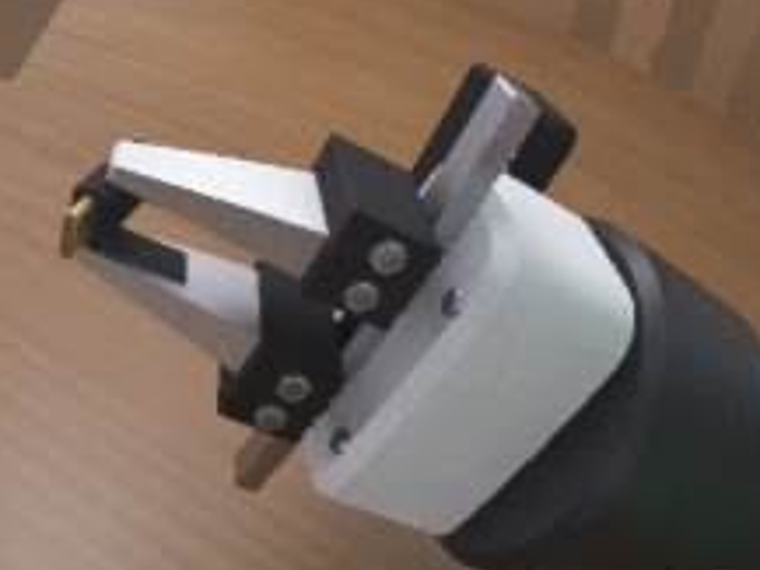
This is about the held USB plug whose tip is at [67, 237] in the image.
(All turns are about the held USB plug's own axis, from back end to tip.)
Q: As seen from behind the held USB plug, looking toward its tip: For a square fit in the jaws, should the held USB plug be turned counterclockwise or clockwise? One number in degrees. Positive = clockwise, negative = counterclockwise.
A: -13.1

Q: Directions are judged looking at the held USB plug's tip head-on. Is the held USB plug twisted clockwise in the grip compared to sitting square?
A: No

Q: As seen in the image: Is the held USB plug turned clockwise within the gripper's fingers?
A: No
